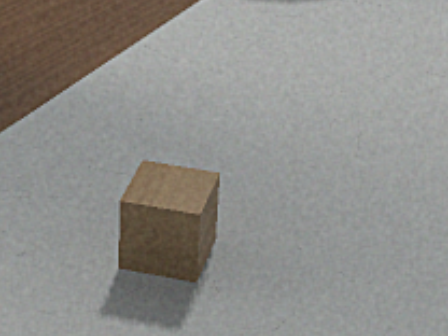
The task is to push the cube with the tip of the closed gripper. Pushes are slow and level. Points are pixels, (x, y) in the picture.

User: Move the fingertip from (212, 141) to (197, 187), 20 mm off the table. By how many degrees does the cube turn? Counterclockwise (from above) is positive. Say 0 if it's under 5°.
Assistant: -25

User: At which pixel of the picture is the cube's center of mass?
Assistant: (169, 220)
